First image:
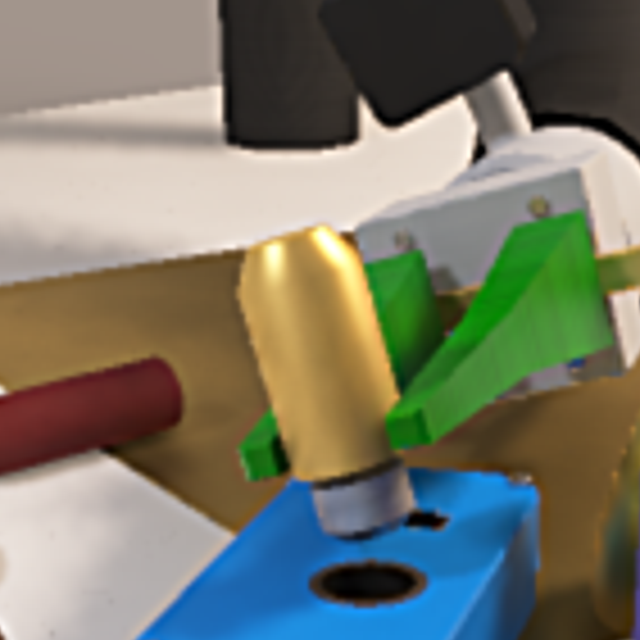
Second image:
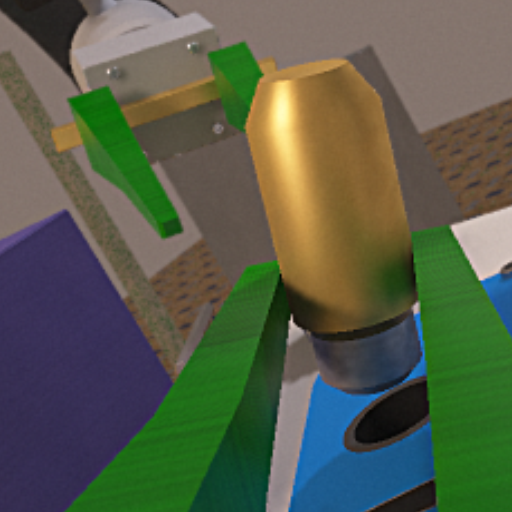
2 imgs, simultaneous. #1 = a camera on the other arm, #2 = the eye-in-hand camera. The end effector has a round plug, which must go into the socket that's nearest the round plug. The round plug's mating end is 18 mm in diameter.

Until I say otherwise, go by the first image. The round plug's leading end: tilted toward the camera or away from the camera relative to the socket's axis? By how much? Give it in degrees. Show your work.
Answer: If it were straight, the round plug would be seen about 68° from end-on
It's seen about 76° from end-on
Its top leans 76 - 68 = 8° away from the camera, so its leading end points toward the camera
So: toward, 8°

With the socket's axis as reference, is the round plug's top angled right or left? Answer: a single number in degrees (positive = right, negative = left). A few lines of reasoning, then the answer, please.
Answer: Leading end at (372, 530)
50 mm back along its center line: (295, 265)
If it were straight, that would be at (368, 261)
The difference has a component of 73.2 px left
At about 5.7 px/mm, that's 73.2 / 5.7 = 12.8 mm
Its top leans asin(12.8 / 50) = 15° that way, so its leading end points right
So: -15

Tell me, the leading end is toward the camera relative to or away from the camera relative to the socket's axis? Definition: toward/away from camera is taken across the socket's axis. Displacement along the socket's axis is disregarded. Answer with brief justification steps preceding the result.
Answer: The first image: leading end at (372, 530), socket at (368, 582)
The second image: leading end at (374, 377), socket at (399, 411)
Let g be the gap along the axis, d the offset away from the first image's camera, and s the offset to the right in the first image
s ≈ 1.1 mm
In the first image it looks 9.8 mm out along the axis: 0.92 g + 0.39 d = 9.8
In the second image it looks 7.1 mm out along the axis: 0.93 g - 0.37 d - 0.03 s = 7.1
Solving: g = 9.1 mm, d = 3.6 mm
So: away
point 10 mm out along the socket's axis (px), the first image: (367, 533)
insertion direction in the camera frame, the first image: [0.01, 0.88, 0.47]
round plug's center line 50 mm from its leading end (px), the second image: (310, 101)
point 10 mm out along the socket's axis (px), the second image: (372, 364)
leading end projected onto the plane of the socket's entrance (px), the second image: (399, 420)
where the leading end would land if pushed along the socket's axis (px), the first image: (373, 575)
